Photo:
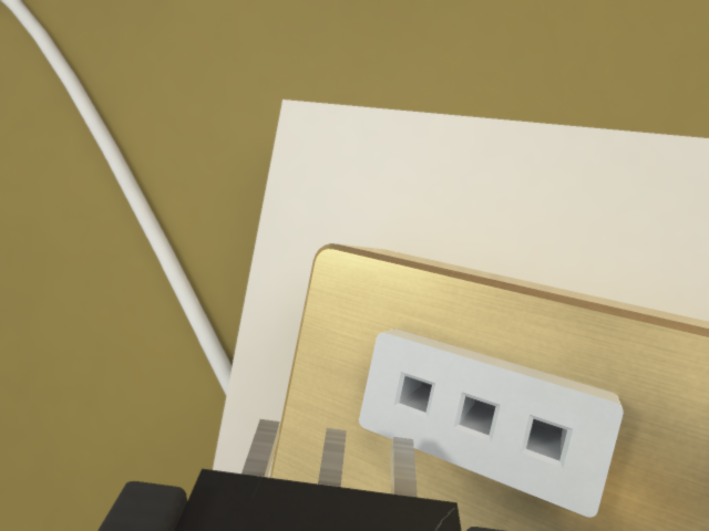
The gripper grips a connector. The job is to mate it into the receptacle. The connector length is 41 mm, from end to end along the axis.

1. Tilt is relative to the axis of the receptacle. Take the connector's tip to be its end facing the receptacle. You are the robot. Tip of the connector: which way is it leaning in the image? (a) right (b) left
b

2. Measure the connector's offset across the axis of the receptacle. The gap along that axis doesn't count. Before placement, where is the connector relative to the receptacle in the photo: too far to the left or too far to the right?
It's too far to the left.

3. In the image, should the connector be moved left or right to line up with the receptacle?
Right

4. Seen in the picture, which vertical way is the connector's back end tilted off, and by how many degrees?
Down, 25.0°

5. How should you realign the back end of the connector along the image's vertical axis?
Tilt it up

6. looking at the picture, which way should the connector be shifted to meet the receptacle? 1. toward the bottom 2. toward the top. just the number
2
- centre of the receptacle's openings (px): (476, 416)
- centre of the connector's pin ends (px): (335, 436)
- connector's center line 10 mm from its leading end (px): (329, 482)
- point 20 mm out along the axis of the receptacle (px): (450, 455)
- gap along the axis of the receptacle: 11 mm
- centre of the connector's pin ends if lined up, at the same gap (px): (463, 435)
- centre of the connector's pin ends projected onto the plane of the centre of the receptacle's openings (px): (360, 419)
